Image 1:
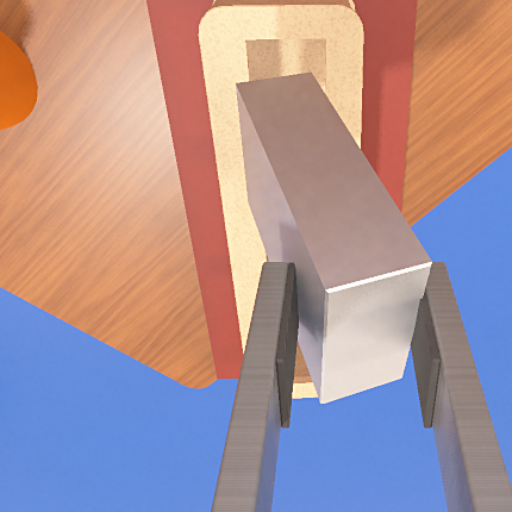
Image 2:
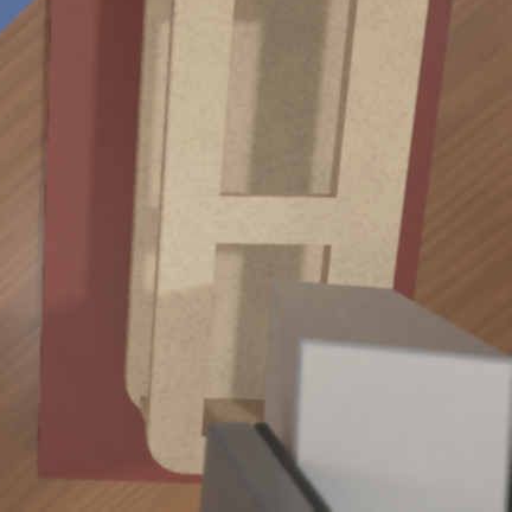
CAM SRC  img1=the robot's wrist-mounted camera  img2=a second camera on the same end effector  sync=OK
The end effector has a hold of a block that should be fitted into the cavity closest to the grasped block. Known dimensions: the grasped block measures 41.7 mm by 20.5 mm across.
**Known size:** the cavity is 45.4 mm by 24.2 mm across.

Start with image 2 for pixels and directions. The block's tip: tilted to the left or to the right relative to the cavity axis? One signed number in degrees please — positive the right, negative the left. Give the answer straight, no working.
17
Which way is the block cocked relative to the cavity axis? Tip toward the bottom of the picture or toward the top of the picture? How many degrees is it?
12° down
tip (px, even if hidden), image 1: [276, 141]
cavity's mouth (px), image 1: [289, 110]
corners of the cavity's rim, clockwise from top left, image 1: [245, 39], [325, 38], [327, 171], [257, 172]
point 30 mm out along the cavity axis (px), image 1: [287, 150]
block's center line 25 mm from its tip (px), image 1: [302, 196]
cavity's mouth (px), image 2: [264, 343]
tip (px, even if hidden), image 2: [323, 392]
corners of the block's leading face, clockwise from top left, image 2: [273, 281], [386, 290], [375, 507], [263, 489]
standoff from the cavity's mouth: 23.6 mm
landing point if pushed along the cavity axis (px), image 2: [279, 343]
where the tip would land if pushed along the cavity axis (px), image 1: [279, 110]
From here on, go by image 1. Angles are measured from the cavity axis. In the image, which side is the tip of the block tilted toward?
Left
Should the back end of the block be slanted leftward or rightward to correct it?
It should be slanted leftward.
